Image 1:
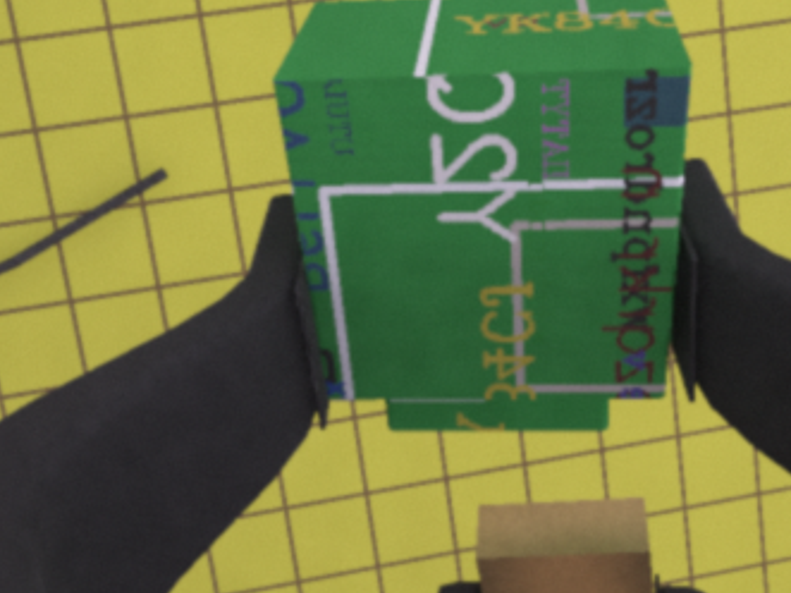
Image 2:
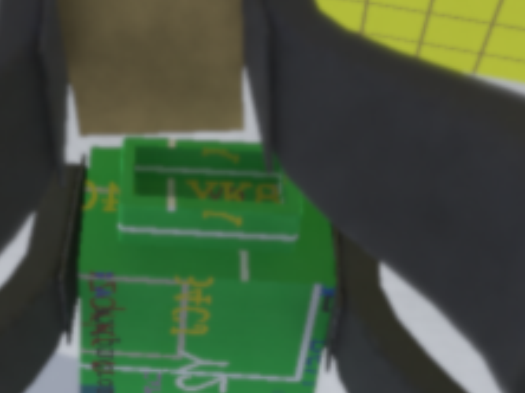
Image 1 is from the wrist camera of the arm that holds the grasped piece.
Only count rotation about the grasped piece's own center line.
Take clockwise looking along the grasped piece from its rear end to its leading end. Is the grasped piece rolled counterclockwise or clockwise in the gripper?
Clockwise

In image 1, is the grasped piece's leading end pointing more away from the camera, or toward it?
Away

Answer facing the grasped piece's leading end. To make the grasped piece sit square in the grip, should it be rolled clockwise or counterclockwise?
Clockwise

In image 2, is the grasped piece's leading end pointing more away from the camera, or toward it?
Toward
